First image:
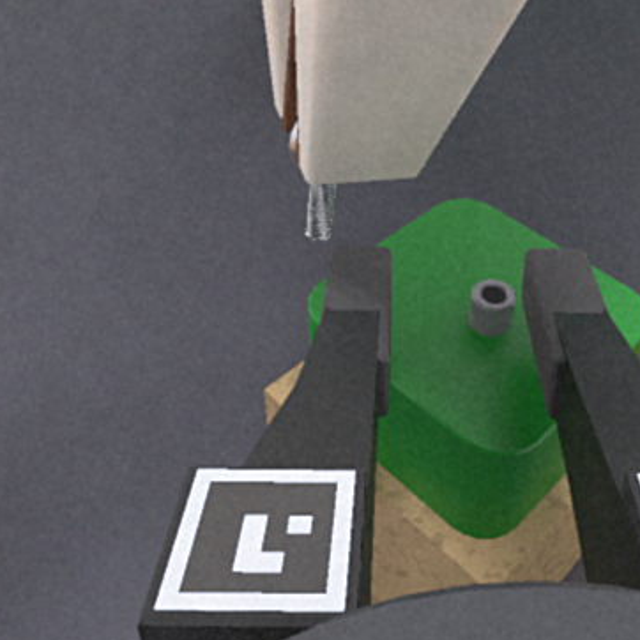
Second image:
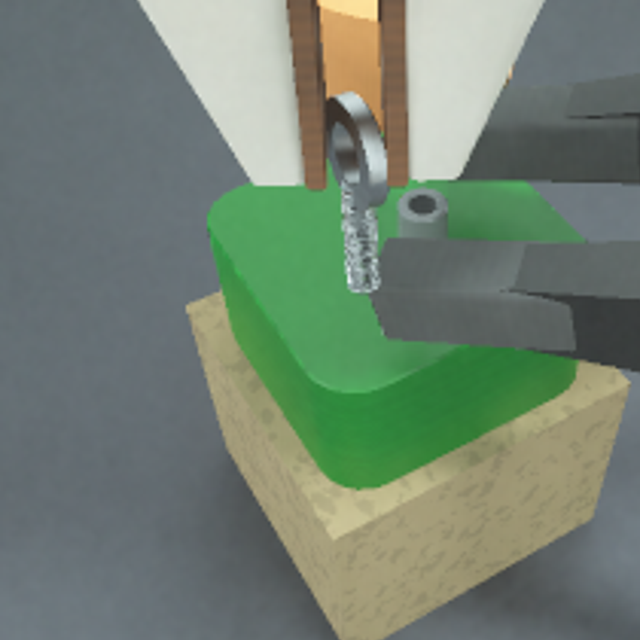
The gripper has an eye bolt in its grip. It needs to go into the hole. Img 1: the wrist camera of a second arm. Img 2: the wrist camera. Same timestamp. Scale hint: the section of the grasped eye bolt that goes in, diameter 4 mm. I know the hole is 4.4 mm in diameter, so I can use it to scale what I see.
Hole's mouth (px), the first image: (494, 293)
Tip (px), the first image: (318, 234)
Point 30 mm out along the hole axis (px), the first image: (519, 152)
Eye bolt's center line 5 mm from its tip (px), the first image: (320, 209)
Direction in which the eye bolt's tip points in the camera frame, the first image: [-0.14, 0.77, 0.63]
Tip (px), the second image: (363, 284)
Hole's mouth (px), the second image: (423, 203)
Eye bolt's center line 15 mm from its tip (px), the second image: (357, 180)
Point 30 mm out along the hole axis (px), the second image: (423, 21)
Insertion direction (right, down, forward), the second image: [-0.01, 0.60, 0.80]
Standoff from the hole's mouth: 12.7 mm
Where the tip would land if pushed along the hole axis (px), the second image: (368, 351)
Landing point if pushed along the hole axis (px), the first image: (319, 289)
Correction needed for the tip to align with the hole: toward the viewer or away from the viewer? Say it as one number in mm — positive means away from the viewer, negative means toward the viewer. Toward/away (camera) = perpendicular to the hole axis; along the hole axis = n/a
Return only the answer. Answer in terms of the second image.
28.9
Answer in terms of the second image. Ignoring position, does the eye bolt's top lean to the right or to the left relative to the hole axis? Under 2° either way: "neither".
neither
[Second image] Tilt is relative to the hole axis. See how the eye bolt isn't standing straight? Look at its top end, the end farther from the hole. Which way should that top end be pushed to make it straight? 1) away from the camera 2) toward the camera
2
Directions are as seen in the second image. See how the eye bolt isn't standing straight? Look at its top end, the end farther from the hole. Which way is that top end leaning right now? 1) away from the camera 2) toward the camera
1
